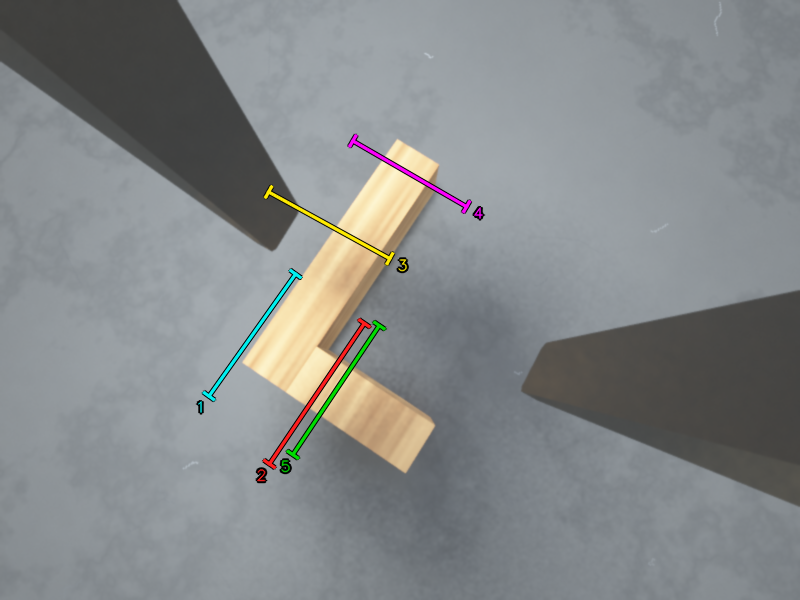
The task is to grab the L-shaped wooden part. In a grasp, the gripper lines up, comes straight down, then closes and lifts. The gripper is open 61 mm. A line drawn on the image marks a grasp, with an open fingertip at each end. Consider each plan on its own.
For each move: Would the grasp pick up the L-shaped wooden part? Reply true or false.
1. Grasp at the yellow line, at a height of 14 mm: true
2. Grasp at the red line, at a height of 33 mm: false
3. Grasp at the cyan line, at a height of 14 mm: false
